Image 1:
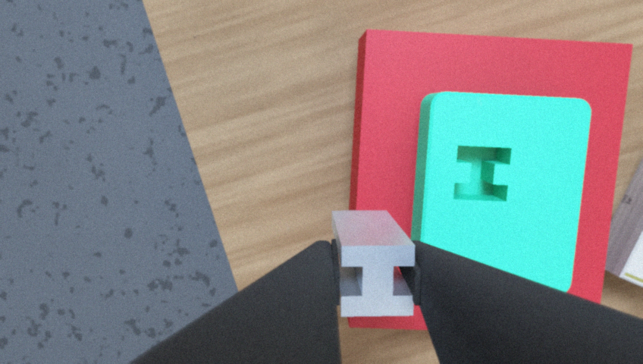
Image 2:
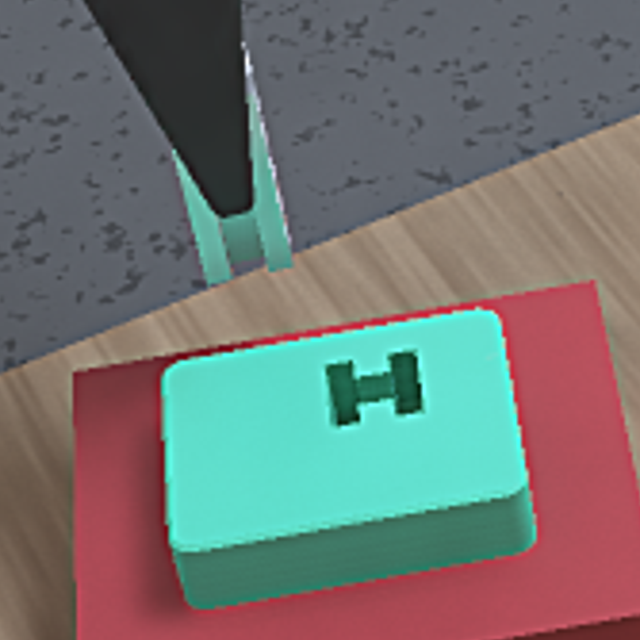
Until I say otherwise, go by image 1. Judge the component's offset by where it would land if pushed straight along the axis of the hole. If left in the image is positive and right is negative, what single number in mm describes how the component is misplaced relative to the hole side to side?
+30 mm
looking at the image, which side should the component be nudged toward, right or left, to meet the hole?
right
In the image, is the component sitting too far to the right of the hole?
No
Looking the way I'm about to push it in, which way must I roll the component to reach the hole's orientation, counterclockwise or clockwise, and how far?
Clockwise, 3°.
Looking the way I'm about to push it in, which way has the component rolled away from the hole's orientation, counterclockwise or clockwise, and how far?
Counterclockwise, 3°.
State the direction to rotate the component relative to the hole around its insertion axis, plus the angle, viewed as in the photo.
clockwise, 3°
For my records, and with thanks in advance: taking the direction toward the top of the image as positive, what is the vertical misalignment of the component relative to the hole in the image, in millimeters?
-14 mm
